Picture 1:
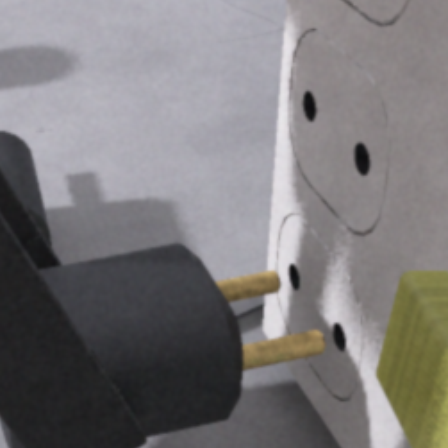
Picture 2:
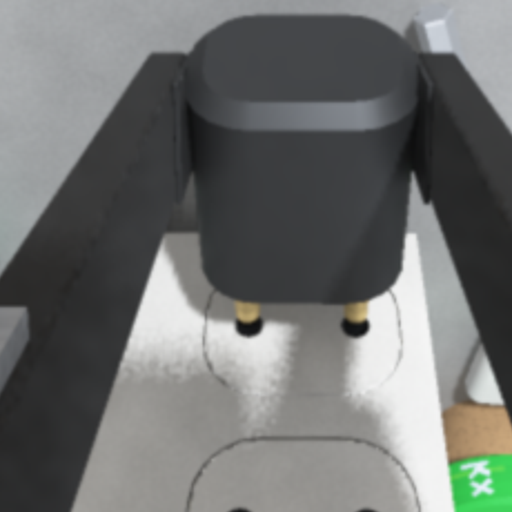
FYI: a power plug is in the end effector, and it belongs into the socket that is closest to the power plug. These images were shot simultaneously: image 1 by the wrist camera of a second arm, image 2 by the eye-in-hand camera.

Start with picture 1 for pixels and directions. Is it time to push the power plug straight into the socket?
Yes. It's lined up and straight, so push it straight in.
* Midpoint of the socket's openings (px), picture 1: (315, 305)
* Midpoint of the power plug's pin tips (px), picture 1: (298, 309)
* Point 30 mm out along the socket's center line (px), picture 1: (158, 338)
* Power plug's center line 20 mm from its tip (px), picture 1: (193, 331)
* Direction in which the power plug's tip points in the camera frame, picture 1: [0.97, -0.20, 0.12]
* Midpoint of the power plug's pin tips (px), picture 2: (301, 313)
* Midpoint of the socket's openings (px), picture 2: (302, 325)
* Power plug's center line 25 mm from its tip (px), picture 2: (302, 214)
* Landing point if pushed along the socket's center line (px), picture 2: (301, 325)
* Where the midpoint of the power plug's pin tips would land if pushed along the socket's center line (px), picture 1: (316, 306)
